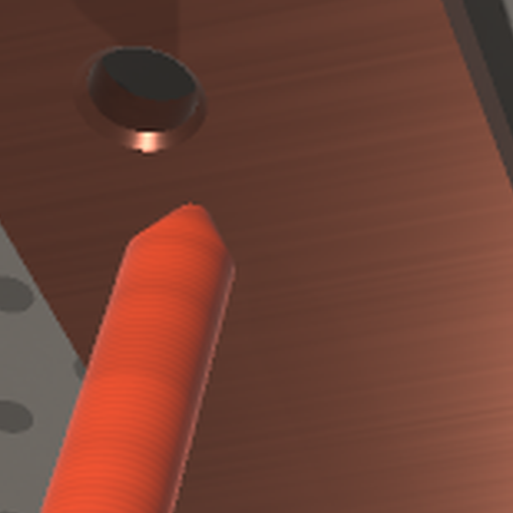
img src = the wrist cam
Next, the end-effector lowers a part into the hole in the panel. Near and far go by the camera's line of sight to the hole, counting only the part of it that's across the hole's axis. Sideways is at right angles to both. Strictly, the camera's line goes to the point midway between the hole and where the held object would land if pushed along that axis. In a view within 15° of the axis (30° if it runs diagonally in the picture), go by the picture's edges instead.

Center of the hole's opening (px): [139, 98]
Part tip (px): [193, 216]
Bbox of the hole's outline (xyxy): [84, 55, 194, 140]
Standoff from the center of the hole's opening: 8.2 mm
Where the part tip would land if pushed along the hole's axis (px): [212, 155]
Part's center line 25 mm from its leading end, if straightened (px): [122, 441]
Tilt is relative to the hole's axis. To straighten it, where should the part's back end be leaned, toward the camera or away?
It should be leaned toward the camera.
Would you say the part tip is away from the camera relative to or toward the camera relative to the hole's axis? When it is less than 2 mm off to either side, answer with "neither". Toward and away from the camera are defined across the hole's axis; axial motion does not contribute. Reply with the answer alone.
Away
